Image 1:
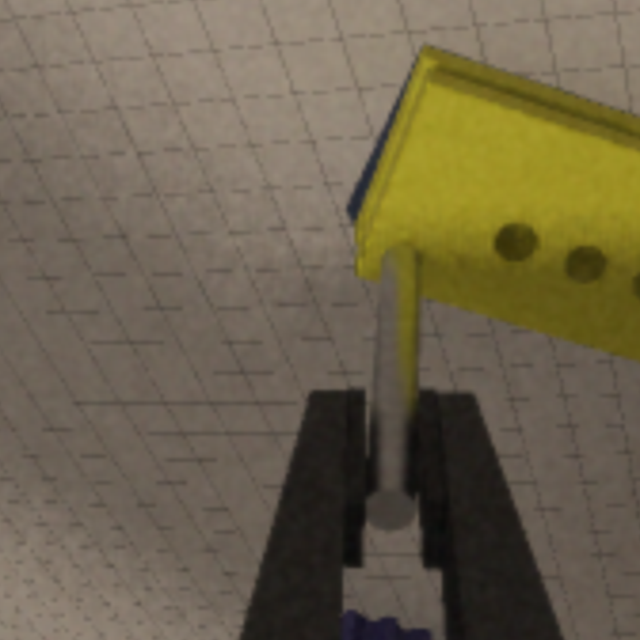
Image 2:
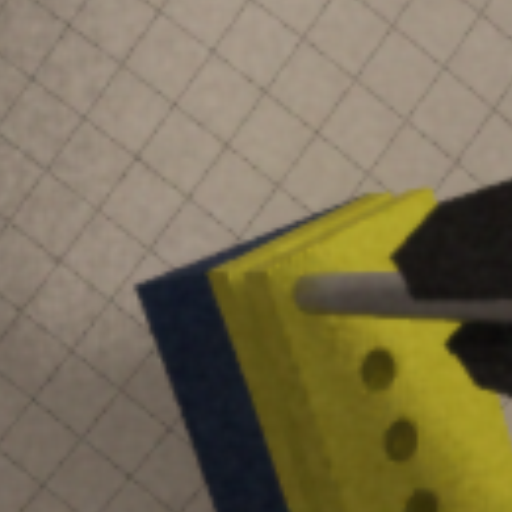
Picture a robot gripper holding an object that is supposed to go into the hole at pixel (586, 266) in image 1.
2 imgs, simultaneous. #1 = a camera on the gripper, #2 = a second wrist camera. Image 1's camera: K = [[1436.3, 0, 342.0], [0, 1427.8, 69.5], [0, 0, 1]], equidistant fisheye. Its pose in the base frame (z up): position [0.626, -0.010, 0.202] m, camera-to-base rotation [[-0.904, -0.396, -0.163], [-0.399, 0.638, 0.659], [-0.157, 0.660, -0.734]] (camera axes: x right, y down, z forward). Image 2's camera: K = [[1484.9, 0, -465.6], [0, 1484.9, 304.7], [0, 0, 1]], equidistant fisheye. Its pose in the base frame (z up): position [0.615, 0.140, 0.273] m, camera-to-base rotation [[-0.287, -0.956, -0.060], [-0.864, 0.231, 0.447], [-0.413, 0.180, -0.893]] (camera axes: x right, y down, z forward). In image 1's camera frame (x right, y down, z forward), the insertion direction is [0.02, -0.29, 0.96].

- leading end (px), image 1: [401, 262]
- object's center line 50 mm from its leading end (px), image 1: [390, 483]
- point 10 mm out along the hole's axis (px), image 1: [597, 297]
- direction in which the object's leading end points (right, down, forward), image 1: [0.06, -0.35, 0.94]
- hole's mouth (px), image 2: [402, 441]
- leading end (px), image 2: [311, 293]
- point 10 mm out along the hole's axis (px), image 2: [442, 448]
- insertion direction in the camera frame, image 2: [0.01, -0.01, 1.00]
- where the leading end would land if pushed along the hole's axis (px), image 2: [306, 293]
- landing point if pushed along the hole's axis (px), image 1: [401, 257]
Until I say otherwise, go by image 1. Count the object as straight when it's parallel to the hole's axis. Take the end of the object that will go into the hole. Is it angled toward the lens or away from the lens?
Toward the lens
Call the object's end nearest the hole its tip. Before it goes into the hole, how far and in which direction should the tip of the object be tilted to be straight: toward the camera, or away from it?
3° away from the camera
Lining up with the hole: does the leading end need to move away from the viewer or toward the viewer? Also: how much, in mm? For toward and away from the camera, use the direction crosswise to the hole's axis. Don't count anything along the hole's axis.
away, 6.7 mm
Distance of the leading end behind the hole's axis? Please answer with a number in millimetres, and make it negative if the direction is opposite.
-6.7
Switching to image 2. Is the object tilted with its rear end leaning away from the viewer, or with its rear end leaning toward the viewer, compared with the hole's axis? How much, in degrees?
toward, 4°
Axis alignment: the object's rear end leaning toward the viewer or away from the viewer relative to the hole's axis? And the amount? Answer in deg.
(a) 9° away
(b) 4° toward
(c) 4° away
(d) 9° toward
b
